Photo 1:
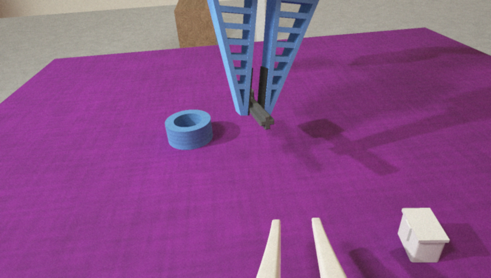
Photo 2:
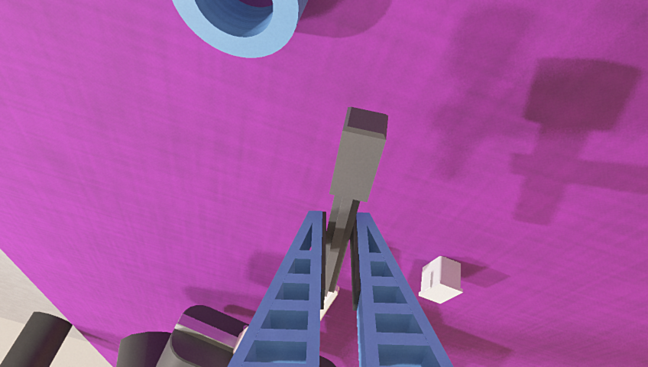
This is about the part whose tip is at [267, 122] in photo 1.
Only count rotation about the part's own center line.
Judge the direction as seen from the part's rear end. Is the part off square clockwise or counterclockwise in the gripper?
Clockwise

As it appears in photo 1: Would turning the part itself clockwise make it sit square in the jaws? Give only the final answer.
Yes

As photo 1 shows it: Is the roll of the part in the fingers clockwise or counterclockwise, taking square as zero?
Counterclockwise

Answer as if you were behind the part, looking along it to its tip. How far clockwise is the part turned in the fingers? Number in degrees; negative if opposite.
9
